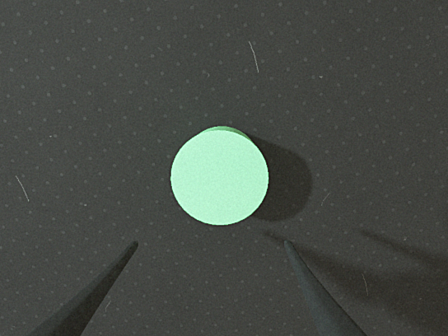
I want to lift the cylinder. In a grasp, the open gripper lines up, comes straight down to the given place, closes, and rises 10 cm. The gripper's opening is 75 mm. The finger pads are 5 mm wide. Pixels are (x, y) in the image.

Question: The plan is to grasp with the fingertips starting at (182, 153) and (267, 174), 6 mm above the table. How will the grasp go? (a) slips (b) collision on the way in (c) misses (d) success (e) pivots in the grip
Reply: d
